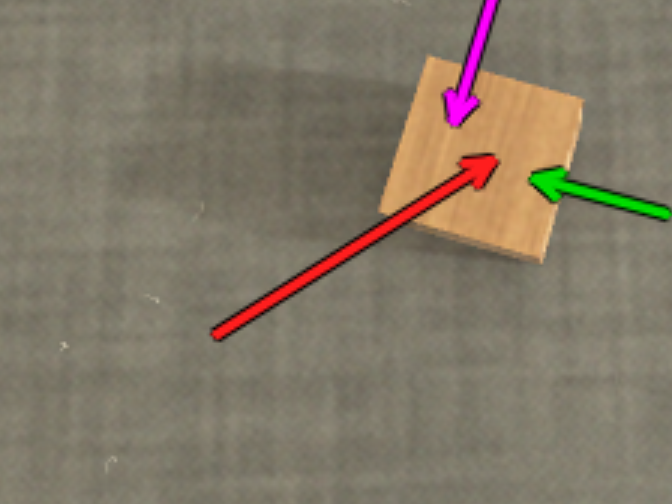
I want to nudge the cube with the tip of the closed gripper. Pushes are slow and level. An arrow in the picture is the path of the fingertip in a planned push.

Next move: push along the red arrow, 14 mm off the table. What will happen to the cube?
It slides, and turns clockwise by about 5° (seen from above).
